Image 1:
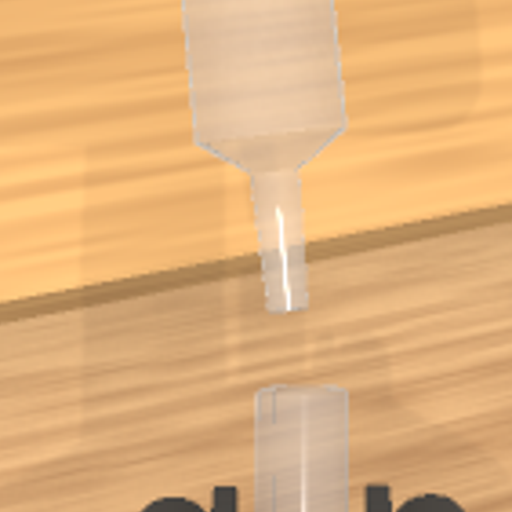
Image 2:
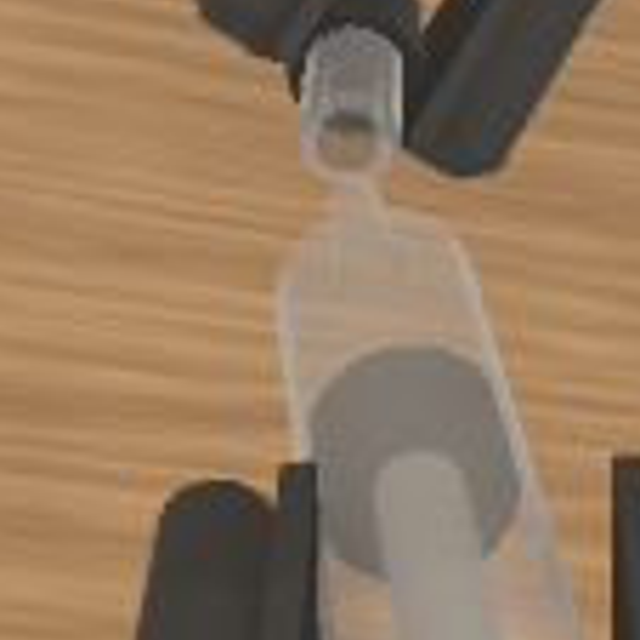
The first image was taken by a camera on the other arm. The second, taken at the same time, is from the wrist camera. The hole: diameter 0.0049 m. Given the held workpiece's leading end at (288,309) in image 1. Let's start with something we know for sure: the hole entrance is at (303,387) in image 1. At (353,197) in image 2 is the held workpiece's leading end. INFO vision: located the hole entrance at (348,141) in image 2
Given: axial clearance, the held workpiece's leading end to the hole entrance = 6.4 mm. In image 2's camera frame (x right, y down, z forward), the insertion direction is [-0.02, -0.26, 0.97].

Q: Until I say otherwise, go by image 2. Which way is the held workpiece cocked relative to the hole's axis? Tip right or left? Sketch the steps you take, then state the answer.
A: Tip at (353,197)
30 mm back along its center line: (402,420)
If it were straight, that would be at (336,424)
The difference has a component of 65.9 px right
At about 16.74 px/mm, that's 65.9 / 16.74 = 3.9 mm
Its back end leans asin(3.9 / 30) = 7° that way, so its tip points left
Answer: Left
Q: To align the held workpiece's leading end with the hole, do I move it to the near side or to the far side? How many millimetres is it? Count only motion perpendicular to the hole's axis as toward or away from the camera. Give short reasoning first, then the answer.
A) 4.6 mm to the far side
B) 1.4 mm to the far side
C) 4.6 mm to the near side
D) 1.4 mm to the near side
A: Image 2: tip at (353,197), hole at (348,141)
Image 1: tip at (288,309), hole at (303,387)
Let g be the gap along the axis, d the offset away from image 2's camera, and s the offset to the right in image 2
s ≈ 0.7 mm
In image 2 it looks 3.9 mm out along the axis: 0.42 g + 0.91 d = 3.9
In image 1 it looks 6.4 mm out along the axis: 1.0 g + 0.04 d - 0.02 s = 6.4
Solving: g = 6.4 mm, d = 1.4 mm
Answer: D
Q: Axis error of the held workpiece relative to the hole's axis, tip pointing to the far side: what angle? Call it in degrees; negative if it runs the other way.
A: 1
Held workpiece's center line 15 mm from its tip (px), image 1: (270,132)
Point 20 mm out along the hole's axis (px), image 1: (304,148)
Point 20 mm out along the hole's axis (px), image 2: (336,271)
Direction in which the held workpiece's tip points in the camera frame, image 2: [-0.15, -0.25, 0.96]
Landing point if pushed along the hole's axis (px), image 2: (356,158)
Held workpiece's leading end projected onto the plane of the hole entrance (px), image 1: (287,387)
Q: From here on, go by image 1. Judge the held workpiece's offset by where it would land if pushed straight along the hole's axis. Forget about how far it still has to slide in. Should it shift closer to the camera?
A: Yes
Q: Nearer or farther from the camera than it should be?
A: farther
